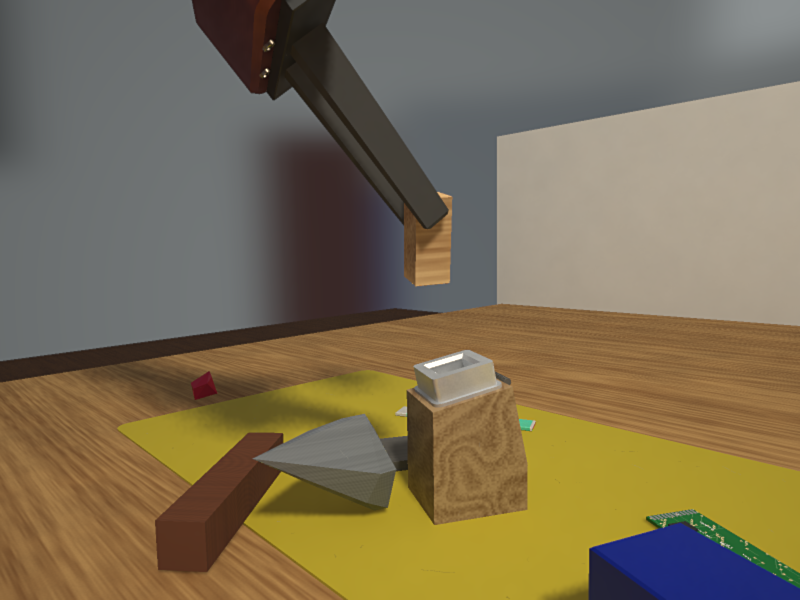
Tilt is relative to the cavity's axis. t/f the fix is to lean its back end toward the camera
false
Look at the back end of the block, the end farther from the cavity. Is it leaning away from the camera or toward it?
Toward it
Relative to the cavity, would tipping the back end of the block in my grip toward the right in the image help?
No
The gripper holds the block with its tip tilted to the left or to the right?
The tip is tilted to the left.
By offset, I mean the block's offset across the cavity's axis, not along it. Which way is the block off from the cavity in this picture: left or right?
left
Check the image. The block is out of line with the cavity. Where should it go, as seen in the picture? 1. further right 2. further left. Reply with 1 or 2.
1
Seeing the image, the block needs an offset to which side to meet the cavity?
The right
